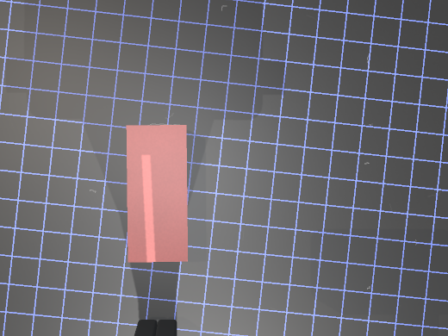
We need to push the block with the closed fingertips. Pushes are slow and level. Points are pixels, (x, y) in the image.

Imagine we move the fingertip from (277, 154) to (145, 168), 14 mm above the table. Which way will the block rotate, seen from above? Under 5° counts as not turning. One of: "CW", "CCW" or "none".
CCW
